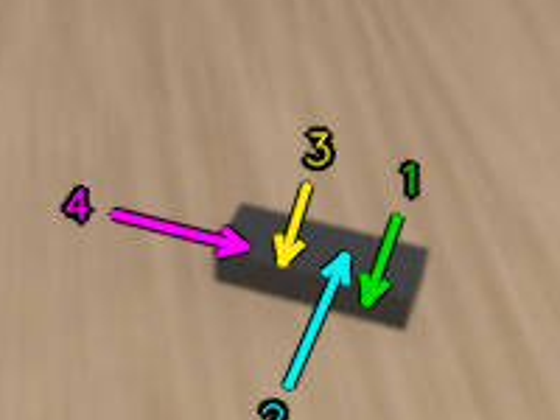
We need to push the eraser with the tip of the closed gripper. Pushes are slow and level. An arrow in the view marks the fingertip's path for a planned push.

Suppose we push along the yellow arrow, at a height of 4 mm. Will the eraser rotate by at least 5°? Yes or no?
Yes
